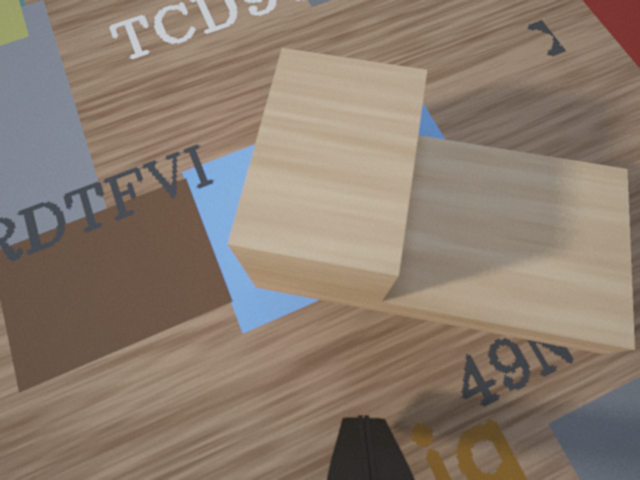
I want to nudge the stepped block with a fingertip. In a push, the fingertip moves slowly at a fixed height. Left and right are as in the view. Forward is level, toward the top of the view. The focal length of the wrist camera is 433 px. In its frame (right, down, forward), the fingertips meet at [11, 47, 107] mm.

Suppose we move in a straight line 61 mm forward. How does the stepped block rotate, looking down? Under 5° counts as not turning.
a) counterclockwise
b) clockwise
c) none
b

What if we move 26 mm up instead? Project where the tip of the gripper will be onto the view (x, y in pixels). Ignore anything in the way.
[374, 441]

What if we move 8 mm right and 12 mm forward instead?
[391, 378]
